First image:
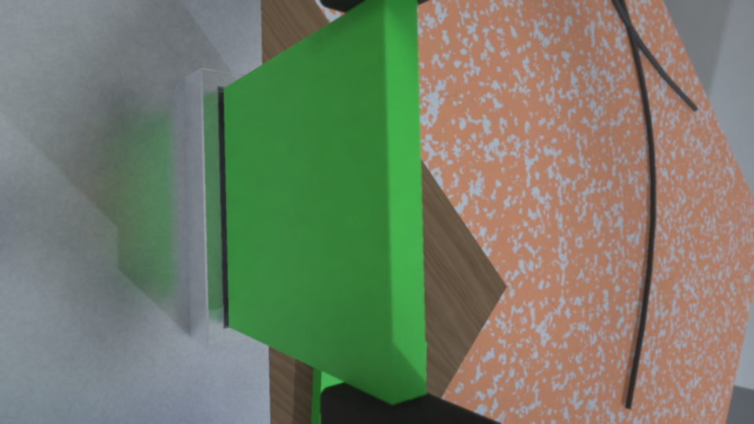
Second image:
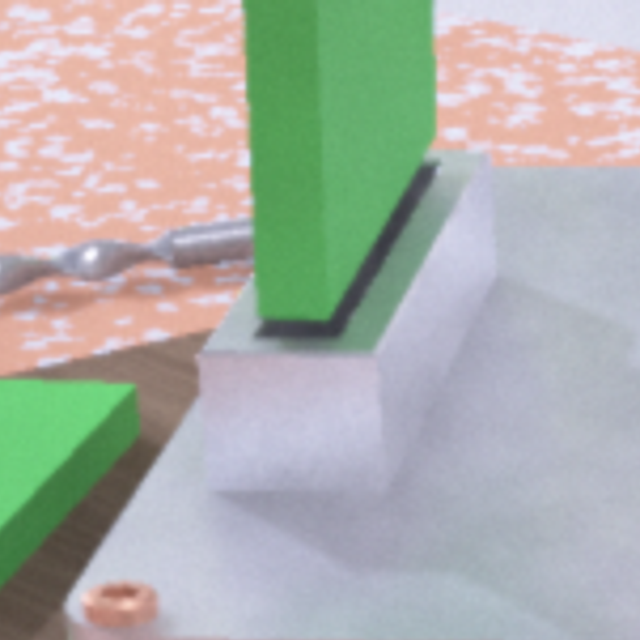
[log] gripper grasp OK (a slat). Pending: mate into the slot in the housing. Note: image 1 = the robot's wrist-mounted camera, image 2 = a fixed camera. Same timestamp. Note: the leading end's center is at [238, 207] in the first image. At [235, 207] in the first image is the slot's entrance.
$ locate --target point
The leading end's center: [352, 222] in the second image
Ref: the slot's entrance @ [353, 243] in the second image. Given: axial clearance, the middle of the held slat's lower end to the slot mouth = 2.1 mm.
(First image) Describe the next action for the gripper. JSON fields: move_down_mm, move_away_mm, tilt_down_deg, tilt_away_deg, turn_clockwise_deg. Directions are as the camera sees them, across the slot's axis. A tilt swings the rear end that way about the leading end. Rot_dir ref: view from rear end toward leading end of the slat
{"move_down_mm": 0.0, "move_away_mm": 0.0, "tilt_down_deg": 1, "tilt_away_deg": 2, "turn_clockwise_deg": -1}

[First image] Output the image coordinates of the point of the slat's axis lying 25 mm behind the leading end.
[281, 204]

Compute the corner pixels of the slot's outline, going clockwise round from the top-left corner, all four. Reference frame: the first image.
[219, 88], [245, 91], [250, 322], [224, 326]

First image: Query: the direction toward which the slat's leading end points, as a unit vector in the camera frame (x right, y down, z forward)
[-0.59, 0.02, 0.81]

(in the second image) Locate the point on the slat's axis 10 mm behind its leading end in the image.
[348, 117]

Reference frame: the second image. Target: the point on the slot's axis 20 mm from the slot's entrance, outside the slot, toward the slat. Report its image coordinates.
[340, 32]

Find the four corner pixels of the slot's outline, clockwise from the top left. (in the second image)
[370, 160], [439, 160], [335, 338], [257, 337]

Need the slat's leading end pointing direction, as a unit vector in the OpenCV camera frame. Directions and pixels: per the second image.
[-0.02, 0.87, 0.49]

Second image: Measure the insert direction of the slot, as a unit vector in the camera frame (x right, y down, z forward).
[0.01, 0.88, 0.47]

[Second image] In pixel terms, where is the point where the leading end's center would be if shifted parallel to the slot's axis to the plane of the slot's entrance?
[353, 243]

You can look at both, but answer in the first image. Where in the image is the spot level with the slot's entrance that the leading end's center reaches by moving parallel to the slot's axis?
[235, 207]
